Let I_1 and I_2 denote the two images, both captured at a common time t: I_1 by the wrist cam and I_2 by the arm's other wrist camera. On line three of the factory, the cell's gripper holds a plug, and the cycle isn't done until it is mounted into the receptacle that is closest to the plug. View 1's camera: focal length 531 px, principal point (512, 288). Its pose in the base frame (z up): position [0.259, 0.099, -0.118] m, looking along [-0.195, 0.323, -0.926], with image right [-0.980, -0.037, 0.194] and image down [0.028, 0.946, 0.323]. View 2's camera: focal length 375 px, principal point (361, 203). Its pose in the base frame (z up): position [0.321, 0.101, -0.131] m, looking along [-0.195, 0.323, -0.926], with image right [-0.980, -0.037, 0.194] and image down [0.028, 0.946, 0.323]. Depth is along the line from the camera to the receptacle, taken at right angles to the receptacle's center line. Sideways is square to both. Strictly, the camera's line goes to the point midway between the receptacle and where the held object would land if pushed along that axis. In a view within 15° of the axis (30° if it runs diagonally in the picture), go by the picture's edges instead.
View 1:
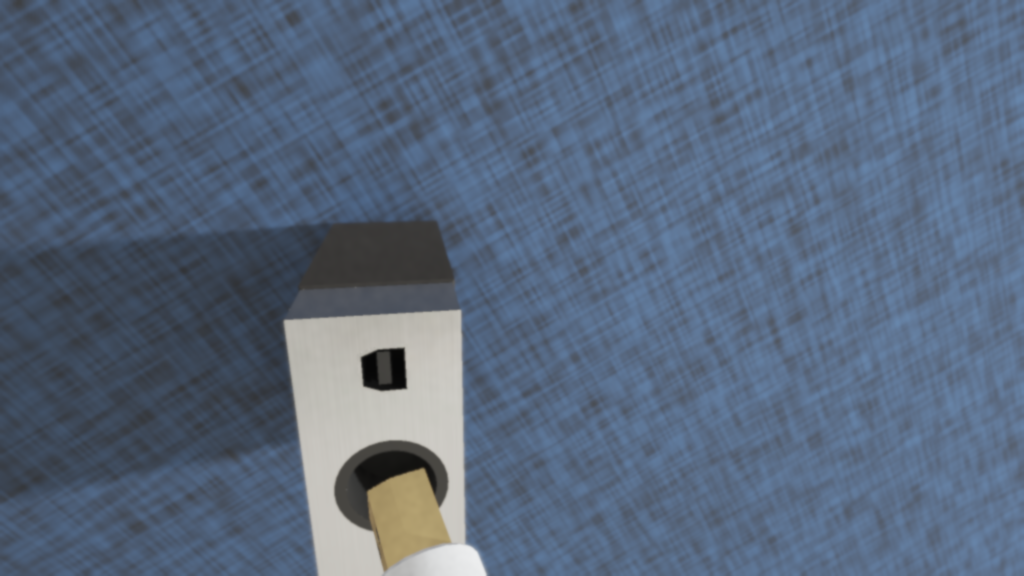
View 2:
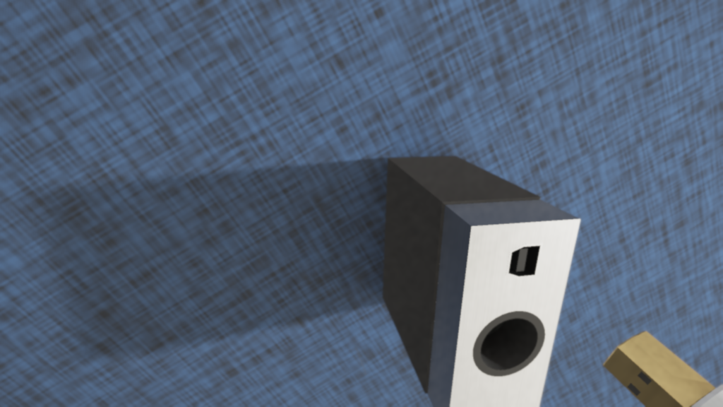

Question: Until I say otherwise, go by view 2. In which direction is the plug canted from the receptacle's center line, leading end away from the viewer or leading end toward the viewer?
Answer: toward
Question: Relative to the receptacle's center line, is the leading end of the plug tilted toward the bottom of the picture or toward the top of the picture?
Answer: up
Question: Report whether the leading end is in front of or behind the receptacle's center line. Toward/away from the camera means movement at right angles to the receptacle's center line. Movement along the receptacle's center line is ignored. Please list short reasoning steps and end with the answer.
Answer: View 2: leading end at (621, 349), receptacle at (523, 261)
View 1: leading end at (396, 494), receptacle at (384, 370)
Let g be the gap along the axis, d the offset away from view 2's camera, and s the offset downward in view 2
s ≈ 1.6 mm
In view 2 it looks 22.4 mm out along the axis: 0.69 g + 0.72 d - 0.01 s = 22.4
In view 1 it looks 2.5 mm across the axis (right is positive): 0.85 d - 0.52 s = 2.5
Solving: g = 28.4 mm, d = 3.9 mm
=> behind
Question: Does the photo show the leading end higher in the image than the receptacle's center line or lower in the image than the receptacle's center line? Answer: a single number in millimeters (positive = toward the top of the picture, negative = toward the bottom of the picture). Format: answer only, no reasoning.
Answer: -1.6
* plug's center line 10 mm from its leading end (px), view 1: (418, 565)
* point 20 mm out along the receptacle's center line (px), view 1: (379, 435)
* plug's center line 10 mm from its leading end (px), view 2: (677, 399)
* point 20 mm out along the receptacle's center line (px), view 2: (582, 307)
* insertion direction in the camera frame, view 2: [-0.19, -0.32, 0.93]
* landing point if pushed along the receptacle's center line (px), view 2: (529, 273)
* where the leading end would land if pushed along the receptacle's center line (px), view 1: (397, 387)
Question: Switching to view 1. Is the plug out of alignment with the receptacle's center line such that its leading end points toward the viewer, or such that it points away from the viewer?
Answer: toward
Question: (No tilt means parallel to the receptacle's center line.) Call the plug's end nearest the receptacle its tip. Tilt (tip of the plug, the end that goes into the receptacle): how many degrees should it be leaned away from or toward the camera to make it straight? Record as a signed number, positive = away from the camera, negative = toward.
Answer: 15°
